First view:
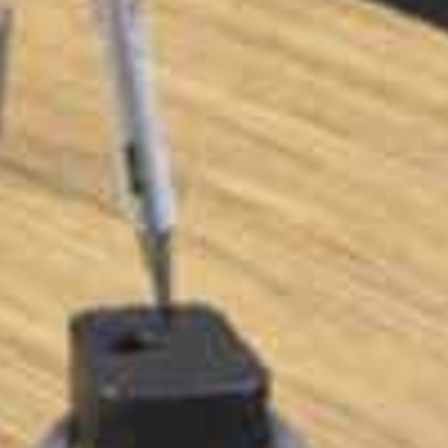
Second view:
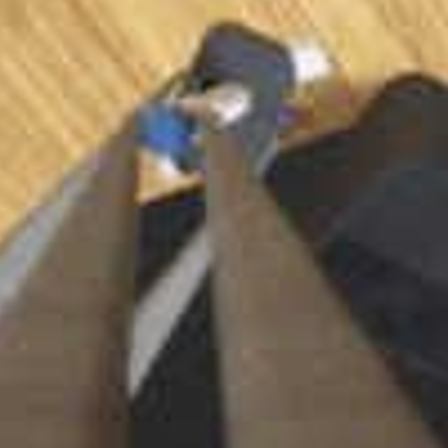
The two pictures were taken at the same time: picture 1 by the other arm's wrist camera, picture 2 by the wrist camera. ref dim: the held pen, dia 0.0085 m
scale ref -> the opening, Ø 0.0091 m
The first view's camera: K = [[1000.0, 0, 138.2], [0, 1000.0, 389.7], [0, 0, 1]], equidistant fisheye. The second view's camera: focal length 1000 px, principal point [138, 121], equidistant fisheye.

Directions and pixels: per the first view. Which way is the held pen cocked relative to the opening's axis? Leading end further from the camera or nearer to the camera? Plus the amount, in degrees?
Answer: Nearer, 3 degrees
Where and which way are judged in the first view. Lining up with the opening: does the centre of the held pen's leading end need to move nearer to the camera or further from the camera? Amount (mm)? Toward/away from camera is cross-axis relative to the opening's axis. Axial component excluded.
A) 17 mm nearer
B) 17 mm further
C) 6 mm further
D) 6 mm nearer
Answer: D
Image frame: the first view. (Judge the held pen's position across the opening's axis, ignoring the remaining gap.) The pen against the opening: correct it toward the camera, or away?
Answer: toward the camera
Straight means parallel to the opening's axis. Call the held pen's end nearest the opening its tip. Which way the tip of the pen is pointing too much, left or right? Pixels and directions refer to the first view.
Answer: It points too much to the right.
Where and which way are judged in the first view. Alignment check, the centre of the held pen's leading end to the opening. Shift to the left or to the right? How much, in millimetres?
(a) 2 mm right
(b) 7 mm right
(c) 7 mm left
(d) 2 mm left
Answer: c
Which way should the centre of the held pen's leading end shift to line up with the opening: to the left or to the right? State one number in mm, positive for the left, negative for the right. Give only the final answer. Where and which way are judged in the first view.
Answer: 7
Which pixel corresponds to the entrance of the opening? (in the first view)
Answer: [131, 343]
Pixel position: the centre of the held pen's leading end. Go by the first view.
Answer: [170, 330]
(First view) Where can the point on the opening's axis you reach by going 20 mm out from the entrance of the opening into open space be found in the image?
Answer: [130, 234]
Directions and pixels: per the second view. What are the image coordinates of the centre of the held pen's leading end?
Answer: [242, 96]
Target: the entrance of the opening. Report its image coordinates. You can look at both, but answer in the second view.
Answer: [211, 96]
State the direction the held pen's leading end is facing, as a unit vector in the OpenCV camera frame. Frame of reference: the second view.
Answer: [0.21, -0.07, 0.97]
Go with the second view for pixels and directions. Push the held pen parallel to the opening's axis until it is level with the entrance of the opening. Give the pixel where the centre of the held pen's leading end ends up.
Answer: [242, 96]
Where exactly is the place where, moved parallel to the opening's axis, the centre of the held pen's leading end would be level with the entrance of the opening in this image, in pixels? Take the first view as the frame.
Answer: [170, 332]
